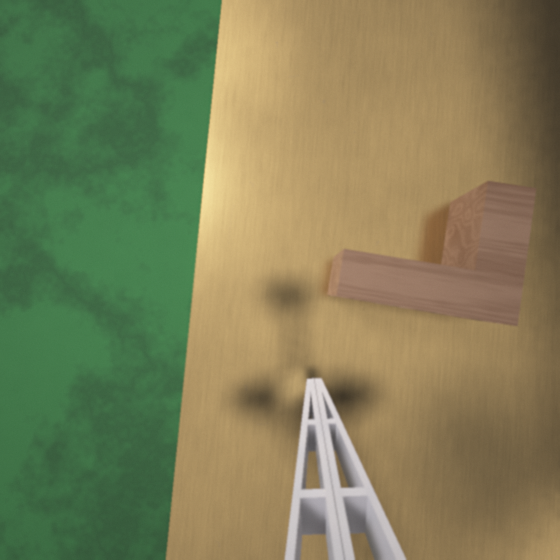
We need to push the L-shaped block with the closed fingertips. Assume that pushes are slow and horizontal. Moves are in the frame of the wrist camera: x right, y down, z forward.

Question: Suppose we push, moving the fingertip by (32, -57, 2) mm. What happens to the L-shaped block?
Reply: It slides, and turns clockwise by about 25° (seen from above).

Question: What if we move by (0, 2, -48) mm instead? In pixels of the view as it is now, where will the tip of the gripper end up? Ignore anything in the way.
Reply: (333, 455)

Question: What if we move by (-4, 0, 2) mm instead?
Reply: (304, 386)

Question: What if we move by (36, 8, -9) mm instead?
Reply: (398, 415)
